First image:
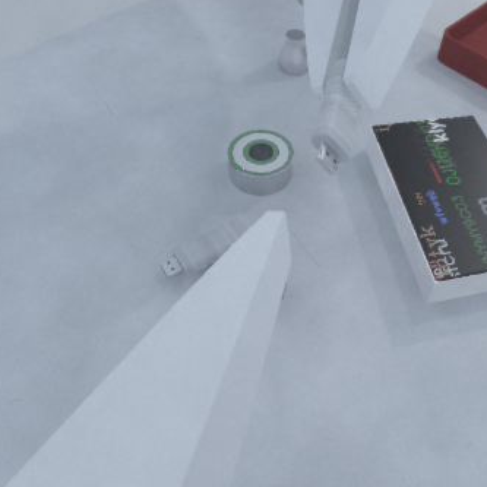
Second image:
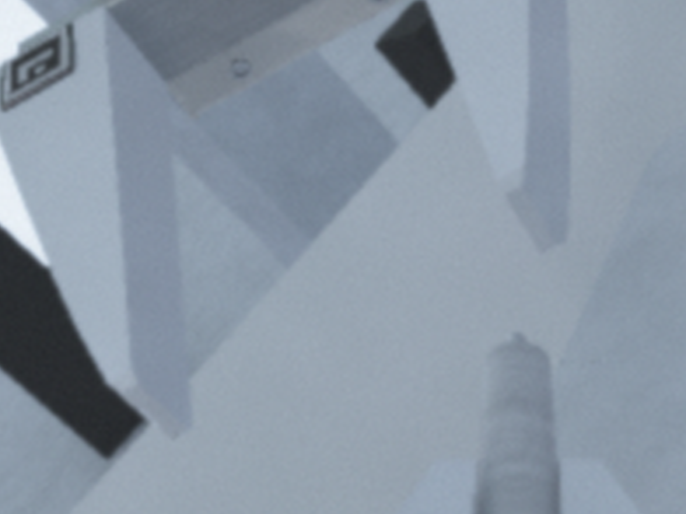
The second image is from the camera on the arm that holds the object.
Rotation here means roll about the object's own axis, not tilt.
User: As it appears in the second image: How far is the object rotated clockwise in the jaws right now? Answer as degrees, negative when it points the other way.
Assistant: 5
